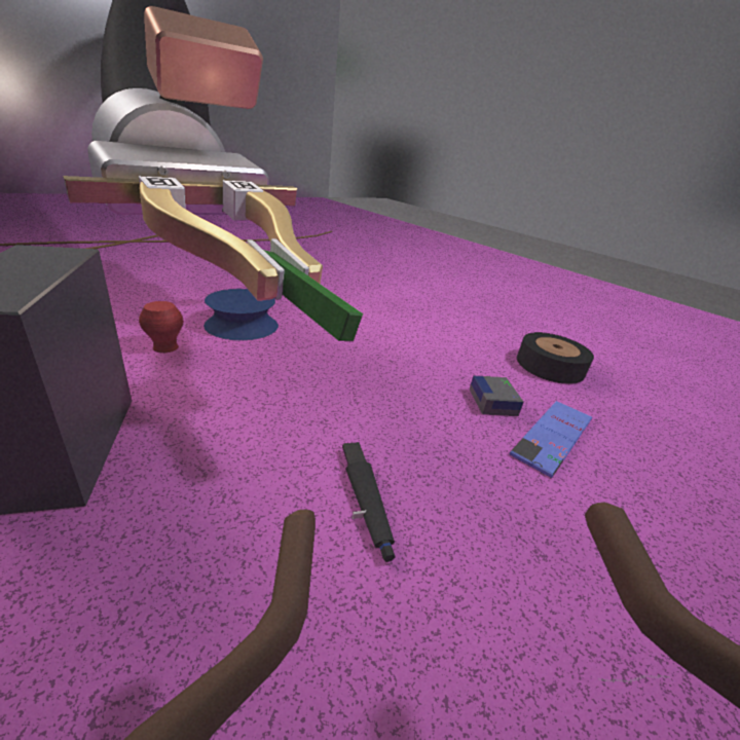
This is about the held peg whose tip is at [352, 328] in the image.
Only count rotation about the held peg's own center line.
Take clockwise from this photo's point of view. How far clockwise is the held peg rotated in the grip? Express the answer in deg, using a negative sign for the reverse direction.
14

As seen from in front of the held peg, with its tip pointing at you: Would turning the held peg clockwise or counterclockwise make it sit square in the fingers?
Counterclockwise

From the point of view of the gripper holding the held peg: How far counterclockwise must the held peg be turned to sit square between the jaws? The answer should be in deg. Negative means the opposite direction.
-14

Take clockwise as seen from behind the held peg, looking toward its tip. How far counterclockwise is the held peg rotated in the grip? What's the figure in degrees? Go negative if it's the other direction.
14
